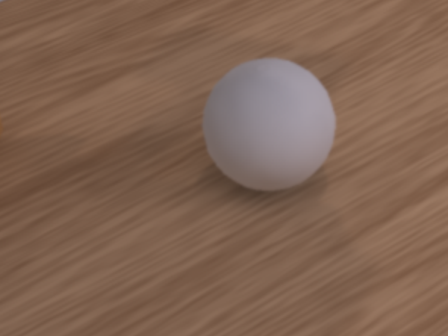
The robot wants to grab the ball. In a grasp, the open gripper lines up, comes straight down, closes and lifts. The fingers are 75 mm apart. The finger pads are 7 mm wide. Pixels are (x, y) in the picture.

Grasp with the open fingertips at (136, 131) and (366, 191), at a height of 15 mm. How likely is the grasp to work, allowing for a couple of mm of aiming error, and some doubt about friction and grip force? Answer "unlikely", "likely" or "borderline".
borderline
